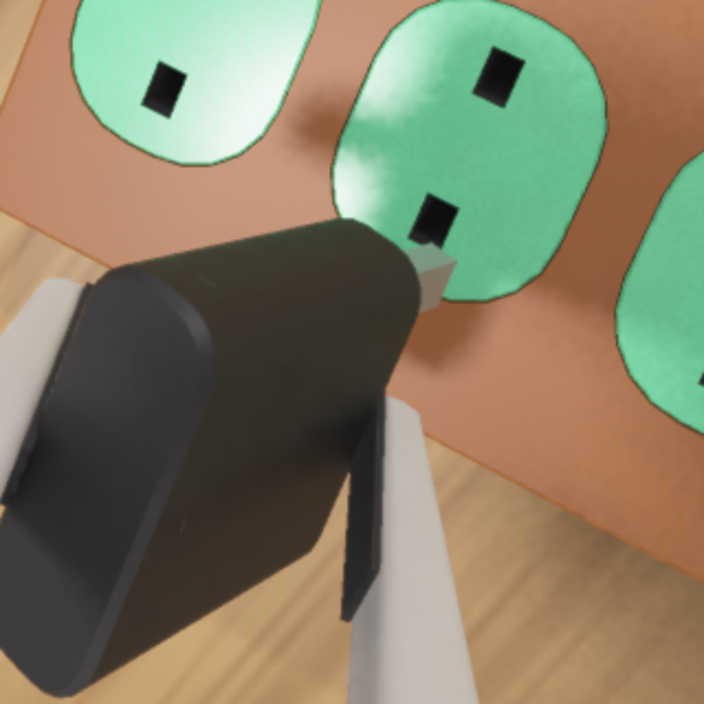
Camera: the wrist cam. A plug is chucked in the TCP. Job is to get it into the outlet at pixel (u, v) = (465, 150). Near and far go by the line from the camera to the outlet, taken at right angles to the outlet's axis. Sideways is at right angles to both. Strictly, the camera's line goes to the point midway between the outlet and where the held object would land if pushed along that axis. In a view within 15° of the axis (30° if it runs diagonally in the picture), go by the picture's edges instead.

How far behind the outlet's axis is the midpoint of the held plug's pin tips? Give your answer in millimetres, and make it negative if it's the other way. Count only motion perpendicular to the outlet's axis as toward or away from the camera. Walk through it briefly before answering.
Tip at (401,352), outlet at (465,150)
Gap along the axis ≈ 18.5 mm
Pushed straight in, it lands at (428,302)
Its miss has a component of 147.4 px away from the viewer
Scale that way ≈ 7.14 px/mm
Offset = 147.4 / 7.14 = 20.6 mm
Final answer: 20.6
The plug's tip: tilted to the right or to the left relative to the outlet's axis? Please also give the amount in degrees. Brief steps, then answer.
Tip at (401,352)
50 mm back along its center line: (114,472)
If it were straight, that would be at (280,574)
The difference has a component of 197.1 px to the left
At about 11.74 px/mm, that's 197.1 / 11.74 = 16.8 mm
Its back end leans asin(16.8 / 50) = 20° that way, so its tip points to the right
Final answer: 20° right
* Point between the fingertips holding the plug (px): (226,361)
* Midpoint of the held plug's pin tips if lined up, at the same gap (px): (442,184)
